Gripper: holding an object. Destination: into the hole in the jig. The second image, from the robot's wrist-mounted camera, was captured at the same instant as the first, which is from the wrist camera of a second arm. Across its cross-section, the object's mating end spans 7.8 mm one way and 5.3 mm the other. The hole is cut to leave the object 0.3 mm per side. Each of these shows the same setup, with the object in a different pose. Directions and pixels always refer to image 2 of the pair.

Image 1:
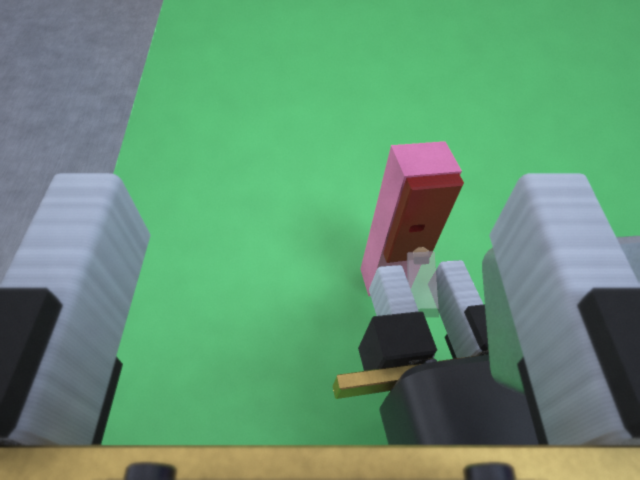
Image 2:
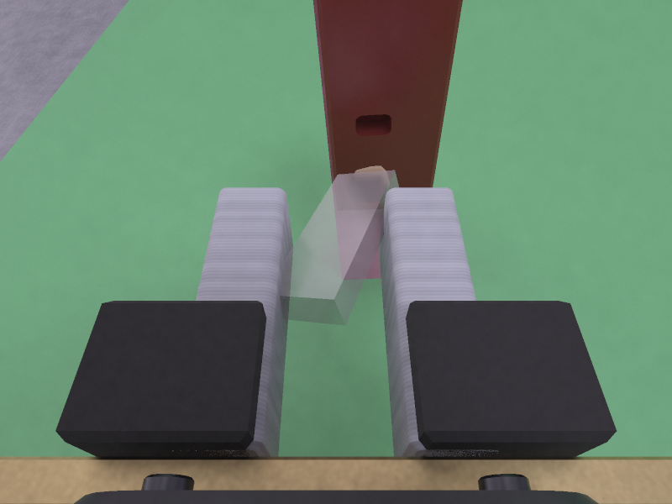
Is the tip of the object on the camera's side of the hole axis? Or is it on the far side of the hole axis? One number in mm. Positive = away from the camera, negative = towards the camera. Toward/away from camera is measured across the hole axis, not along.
+5
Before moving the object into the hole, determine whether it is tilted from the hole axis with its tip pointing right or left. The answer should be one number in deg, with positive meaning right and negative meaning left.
+19.0
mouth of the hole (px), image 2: (373, 125)

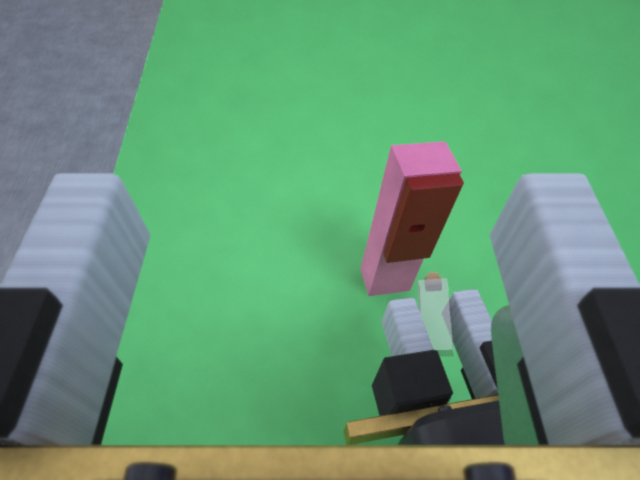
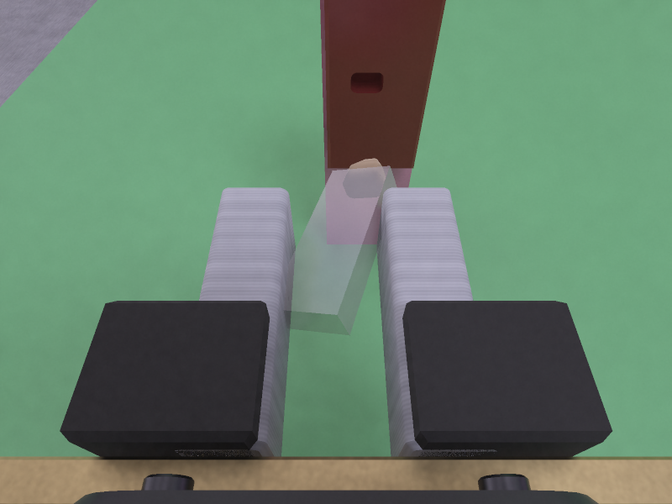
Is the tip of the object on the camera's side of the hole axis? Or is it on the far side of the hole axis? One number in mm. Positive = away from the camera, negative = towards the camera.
+3
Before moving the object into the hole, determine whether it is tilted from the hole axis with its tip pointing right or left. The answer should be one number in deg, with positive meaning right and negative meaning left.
+17.3
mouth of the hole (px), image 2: (367, 83)

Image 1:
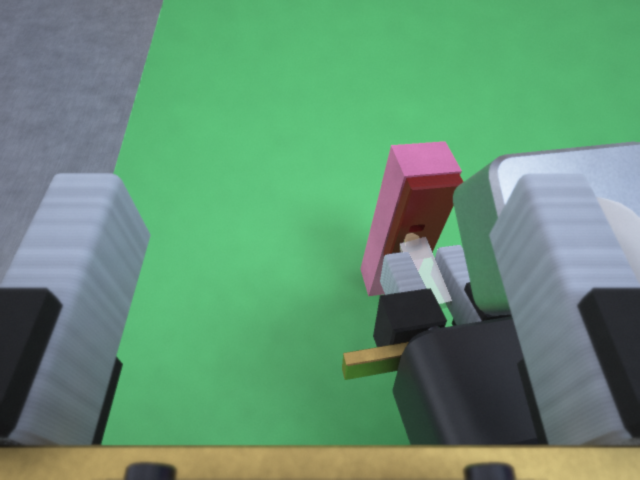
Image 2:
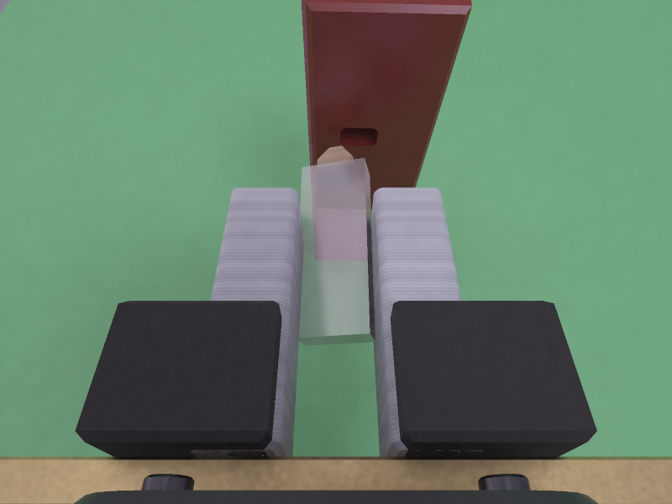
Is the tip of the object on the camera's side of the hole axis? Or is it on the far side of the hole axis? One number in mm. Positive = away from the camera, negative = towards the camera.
+1
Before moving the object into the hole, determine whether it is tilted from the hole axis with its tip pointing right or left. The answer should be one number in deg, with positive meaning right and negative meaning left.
-0.2
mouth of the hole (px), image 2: (358, 137)
